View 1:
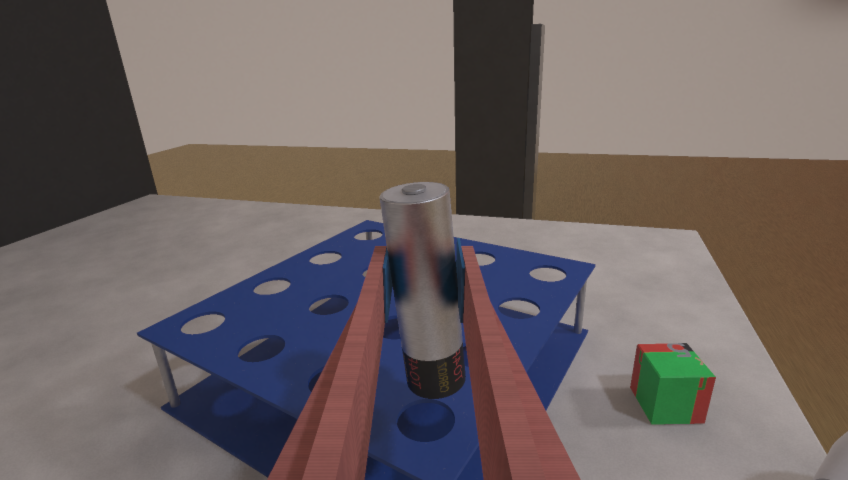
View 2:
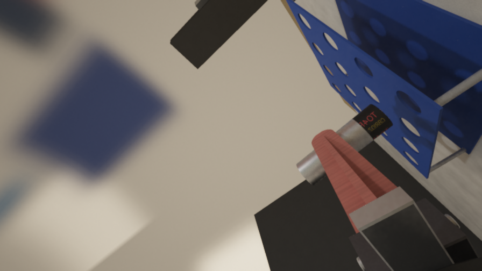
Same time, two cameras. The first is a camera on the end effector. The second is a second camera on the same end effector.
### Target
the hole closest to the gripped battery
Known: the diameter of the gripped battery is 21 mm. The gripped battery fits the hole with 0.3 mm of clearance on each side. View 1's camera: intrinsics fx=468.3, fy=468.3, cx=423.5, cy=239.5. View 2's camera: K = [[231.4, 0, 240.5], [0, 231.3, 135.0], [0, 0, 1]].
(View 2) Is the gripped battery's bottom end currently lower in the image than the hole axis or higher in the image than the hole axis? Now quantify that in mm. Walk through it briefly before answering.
Leading end at x=381, y=114, hole at x=408, y=102
Gap along the axis ≈ 18.0 mm
Pushed straight in, it lands at x=405, y=97
Its miss has a component of 5.8 px toward the top of the picture
Scale that way ≈ 1.53 px/mm
Offset = 5.8 / 1.53 = 3.8 mm
So: higher, 3.8 mm
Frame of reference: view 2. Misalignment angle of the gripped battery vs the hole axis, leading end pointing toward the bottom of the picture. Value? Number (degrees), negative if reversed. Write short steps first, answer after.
Leading end at x=381, y=114
50 mm back along its center line: x=325, y=158
If it were straight, that would be at x=322, y=155
The difference has a component of 4.0 px toward the bottom of the picture
At about 1.35 px/mm, that's 4.0 / 1.35 = 3.0 mm
Its rear end leans asin(3.0 / 50) = 3° that way, so its leading end points toward the top of the picture
So: -3
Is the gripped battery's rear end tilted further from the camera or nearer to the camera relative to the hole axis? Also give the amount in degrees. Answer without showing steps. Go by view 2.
further, 2°
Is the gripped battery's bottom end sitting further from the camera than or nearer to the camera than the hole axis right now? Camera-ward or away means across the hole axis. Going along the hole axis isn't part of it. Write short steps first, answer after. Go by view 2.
View 2: leading end at x=381, y=114, hole at x=408, y=102
View 1: leading end at x=436, y=379, hole at x=425, y=419
Let g be the gap along the axis, d the offset away from view 2's camera, and s the offset downward in view 2
s ≈ -3.8 mm
In view 2 it looks 16.5 mm out along the axis: 0.96 g + 0.29 d = 16.5
In view 1 it looks 4.5 mm across the axis (right is positive): -0.55 d - 0.84 s = 4.5
Solving: g = 17.9 mm, d = -2.4 mm
So: nearer
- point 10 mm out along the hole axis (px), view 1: x=424, y=397
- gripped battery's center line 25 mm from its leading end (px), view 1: x=429, y=319
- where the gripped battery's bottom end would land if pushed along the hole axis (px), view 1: x=437, y=418
